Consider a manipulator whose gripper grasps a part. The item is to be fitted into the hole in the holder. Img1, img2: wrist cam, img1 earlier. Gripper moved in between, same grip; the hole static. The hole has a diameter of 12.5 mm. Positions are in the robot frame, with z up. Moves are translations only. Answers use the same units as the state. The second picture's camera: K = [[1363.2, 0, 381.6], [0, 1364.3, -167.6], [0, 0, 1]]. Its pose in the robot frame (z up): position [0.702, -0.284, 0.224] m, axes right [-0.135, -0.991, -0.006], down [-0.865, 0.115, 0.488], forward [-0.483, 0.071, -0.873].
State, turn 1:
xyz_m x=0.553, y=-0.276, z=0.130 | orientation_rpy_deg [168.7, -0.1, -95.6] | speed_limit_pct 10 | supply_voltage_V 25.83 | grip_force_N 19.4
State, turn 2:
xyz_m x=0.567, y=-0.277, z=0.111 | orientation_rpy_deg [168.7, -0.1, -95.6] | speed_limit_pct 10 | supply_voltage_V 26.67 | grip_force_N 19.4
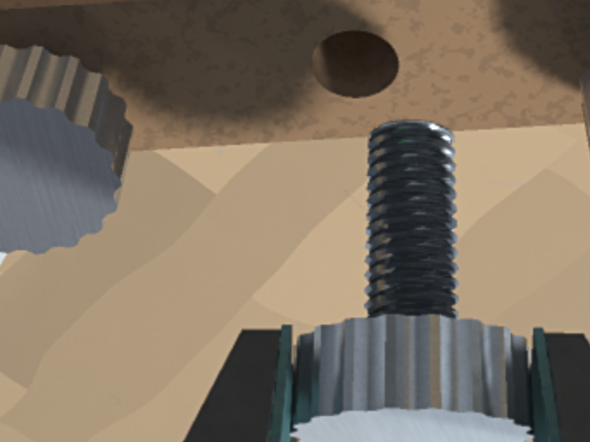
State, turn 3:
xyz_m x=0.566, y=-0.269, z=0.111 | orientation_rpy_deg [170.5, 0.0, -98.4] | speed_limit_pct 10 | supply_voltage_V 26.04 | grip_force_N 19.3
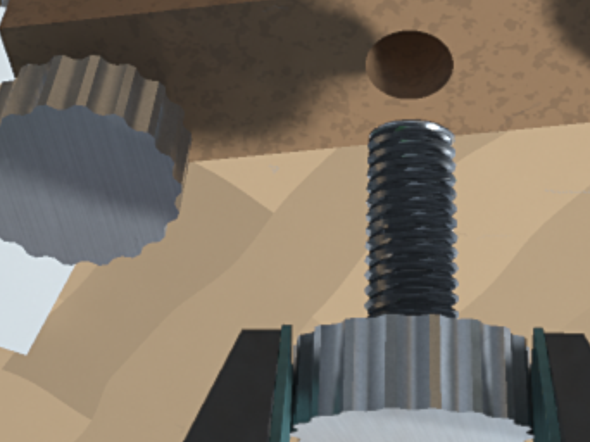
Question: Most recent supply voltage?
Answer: 26.04 V

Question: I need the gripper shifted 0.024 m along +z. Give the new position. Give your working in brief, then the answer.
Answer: Now at x=0.566, y=-0.269, z=0.111
Move by x=0.000, y=0.000, z=0.024
x: 0.566 + 0.000 = 0.566
y: -0.269 + 0.000 = -0.269
z: 0.111 + 0.024 = 0.135
So: x=0.566, y=-0.269, z=0.135

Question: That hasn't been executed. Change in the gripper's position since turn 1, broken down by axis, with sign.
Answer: x=0.013, y=0.007, z=-0.019

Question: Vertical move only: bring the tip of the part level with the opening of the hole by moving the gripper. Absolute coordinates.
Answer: x=0.566, y=-0.269, z=0.098
